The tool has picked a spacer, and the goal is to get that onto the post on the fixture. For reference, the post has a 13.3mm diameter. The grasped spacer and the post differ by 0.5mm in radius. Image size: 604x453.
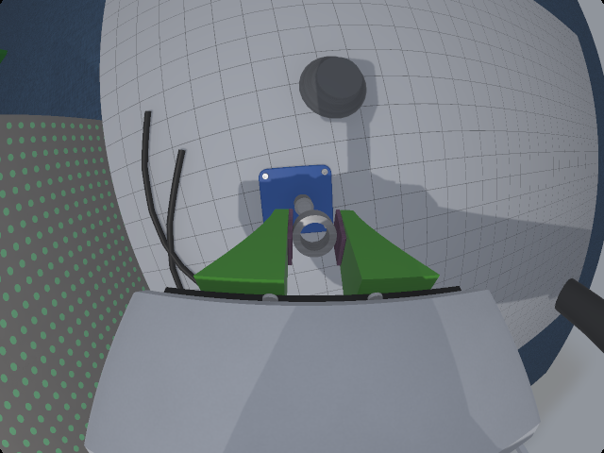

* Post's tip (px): (304, 207)
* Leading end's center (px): (313, 229)
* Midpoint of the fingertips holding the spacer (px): (313, 222)
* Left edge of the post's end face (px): (297, 207)
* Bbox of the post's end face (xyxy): [297, 201, 311, 214]
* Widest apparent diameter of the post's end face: 14 px
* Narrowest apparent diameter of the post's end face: 13 px
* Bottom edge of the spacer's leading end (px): (312, 248)
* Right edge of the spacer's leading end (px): (333, 229)
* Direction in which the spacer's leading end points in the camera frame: [-0.02, -0.29, 0.96]
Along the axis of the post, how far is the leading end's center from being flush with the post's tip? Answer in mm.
Hard to tell from nearly end-on: roughly 33 to 50 mm. A look from the side would settle it.
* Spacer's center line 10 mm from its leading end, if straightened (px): (315, 235)
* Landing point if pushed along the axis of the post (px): (307, 212)
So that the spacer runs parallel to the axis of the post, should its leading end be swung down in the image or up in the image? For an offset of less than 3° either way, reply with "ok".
ok
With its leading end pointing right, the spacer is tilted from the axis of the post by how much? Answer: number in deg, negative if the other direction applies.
2
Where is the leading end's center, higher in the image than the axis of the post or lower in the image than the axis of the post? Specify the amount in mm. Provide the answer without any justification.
Lower, 3.1 mm
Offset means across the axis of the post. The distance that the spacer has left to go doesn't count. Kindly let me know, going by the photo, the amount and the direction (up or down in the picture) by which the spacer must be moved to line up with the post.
Up, 3.1 mm
